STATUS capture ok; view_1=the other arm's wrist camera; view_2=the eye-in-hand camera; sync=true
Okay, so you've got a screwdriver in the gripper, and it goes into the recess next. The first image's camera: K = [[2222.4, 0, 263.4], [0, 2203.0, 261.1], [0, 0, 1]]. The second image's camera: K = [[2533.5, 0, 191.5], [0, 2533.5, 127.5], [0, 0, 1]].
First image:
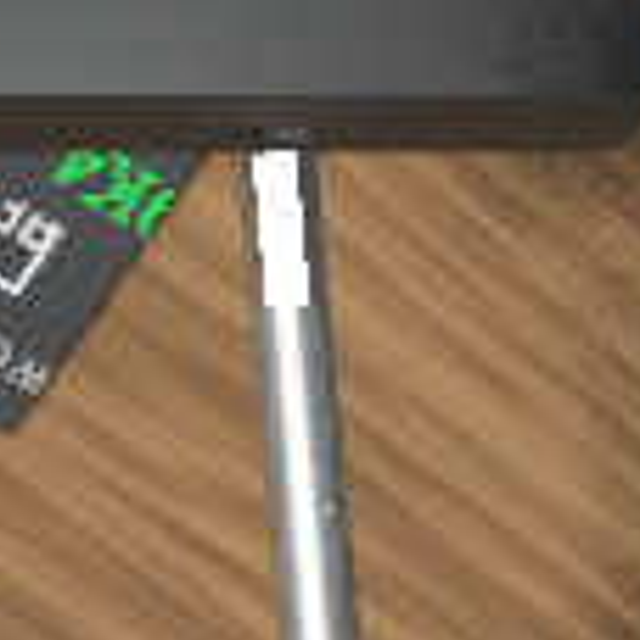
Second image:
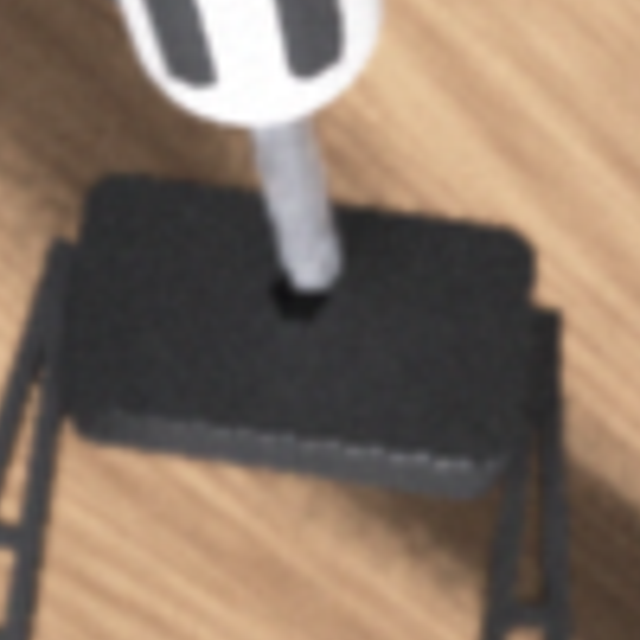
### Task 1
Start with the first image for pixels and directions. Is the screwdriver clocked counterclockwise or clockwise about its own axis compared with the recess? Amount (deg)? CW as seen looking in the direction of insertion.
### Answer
Unclear from this view: probably between 4.0° clockwise and 25.0° counterclockwise. I'd look again from closer, or from another side.

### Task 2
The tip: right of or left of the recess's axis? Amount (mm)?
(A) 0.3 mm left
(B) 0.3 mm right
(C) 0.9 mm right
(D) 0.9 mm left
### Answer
D

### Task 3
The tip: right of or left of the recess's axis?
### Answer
left

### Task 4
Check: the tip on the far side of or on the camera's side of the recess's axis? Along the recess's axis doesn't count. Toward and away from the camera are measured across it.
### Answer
far side

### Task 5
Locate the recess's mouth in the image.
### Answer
[289, 133]

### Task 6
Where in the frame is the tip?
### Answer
[276, 153]

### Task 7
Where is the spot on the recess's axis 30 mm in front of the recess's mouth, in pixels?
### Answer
[290, 610]

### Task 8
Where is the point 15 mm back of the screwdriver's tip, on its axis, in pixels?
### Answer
[296, 385]

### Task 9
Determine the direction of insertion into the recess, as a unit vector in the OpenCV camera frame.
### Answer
[0.00, -1.00, 0.09]

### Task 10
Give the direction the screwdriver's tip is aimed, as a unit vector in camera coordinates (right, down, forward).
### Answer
[-0.09, -0.99, 0.09]

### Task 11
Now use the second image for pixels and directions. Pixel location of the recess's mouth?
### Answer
[300, 294]

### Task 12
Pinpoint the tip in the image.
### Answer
[313, 267]

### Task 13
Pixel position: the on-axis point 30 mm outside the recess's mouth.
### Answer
[308, 201]

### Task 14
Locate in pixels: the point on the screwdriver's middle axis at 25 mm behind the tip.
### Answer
[295, 185]

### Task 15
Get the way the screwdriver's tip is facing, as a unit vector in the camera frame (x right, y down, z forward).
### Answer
[0.11, 0.33, 0.94]

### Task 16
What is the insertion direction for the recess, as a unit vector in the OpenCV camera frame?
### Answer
[0.02, 0.32, 0.95]

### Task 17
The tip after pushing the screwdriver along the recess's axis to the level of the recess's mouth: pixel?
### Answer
[312, 269]

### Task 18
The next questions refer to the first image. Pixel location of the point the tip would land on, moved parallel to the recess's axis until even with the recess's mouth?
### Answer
[276, 138]

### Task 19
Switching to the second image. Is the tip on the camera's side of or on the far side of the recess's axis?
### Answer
far side

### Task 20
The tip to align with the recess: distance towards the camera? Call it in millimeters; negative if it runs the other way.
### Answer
2.5
